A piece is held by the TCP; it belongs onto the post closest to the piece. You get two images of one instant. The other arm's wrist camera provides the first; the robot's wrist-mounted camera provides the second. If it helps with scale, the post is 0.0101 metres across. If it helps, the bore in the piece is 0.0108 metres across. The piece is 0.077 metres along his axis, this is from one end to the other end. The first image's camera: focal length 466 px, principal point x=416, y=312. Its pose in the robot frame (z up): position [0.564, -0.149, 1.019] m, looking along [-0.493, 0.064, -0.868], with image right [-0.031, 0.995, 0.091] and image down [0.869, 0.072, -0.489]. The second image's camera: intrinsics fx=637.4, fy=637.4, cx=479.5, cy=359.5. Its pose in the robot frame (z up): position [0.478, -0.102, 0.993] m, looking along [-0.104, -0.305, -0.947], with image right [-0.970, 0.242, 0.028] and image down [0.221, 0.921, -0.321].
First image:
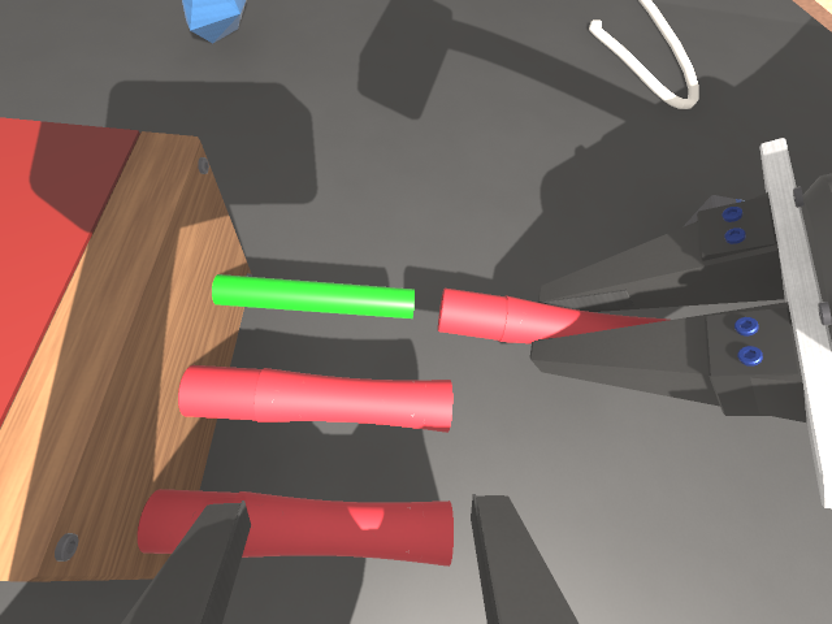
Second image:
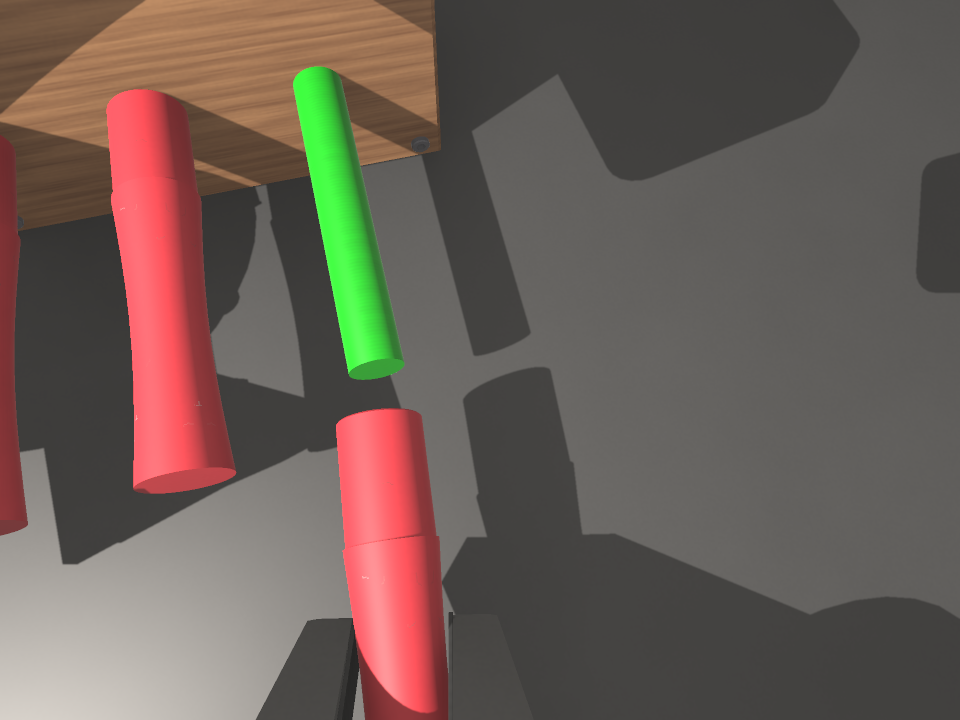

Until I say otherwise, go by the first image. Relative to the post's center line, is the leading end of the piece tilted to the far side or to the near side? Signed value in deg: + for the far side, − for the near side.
3.9

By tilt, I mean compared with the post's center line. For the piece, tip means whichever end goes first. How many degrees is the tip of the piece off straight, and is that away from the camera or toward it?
3.9°, away from the camera

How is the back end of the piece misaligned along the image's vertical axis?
Tilted down

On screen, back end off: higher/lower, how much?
Lower, 4.0°

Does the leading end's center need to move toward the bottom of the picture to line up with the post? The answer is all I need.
No

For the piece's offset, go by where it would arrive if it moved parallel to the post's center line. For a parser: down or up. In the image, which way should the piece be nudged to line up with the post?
up

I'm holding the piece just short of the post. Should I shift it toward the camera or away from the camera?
I should shift it away from the camera.

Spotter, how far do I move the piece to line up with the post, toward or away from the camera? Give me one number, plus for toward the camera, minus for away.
-0.7 mm
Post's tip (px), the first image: x=413, y=304
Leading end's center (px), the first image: x=440, y=309
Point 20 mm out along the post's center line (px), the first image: x=471, y=308
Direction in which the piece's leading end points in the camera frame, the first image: [-0.99, -0.14, 0.00]
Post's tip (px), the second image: x=377, y=369
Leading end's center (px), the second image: x=379, y=420
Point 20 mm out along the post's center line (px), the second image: x=399, y=478
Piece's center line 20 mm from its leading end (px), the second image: x=391, y=537
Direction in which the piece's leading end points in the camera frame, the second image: [-0.15, -0.93, 0.34]
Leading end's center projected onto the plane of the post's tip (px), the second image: x=369, y=371
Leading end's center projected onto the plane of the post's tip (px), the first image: x=413, y=307

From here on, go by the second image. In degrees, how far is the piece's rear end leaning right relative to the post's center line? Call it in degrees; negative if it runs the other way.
-5.5

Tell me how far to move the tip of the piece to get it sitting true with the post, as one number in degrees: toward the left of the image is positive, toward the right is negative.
5.5°
